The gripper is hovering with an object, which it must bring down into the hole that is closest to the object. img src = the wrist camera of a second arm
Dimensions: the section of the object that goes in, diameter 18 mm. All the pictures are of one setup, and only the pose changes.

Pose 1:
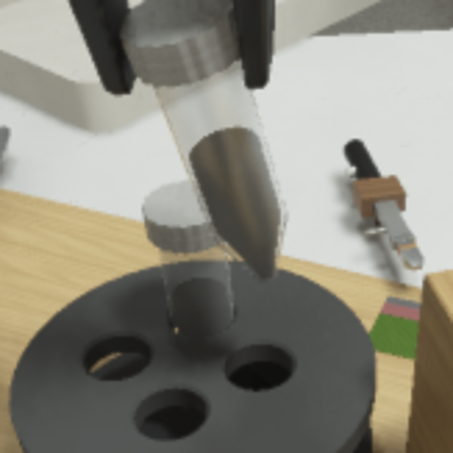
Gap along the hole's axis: 28.3 mm

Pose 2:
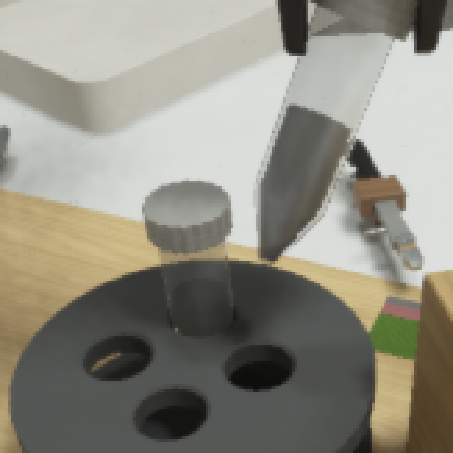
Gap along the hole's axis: 28.6 mm
